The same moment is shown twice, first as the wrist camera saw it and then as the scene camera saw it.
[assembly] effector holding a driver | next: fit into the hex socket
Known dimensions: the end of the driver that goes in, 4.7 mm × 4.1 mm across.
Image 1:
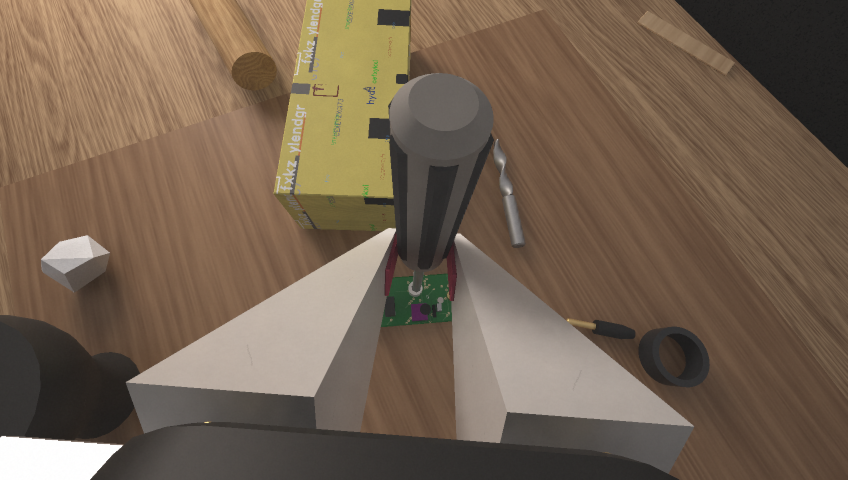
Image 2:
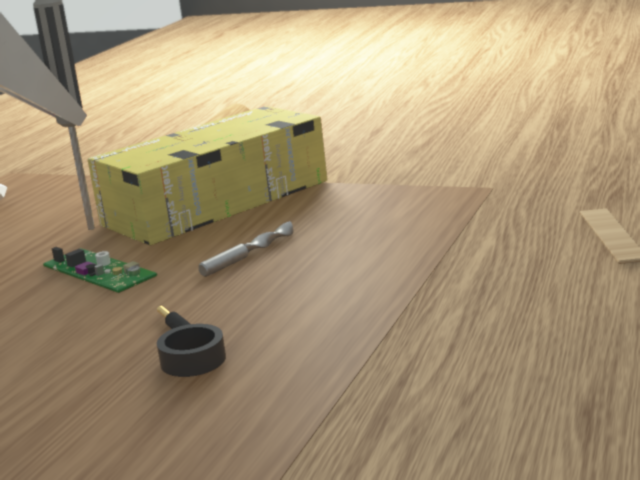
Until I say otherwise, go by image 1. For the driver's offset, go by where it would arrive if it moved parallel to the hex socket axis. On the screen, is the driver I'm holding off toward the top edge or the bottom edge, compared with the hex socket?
bottom
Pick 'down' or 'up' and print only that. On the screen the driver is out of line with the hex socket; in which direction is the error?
down
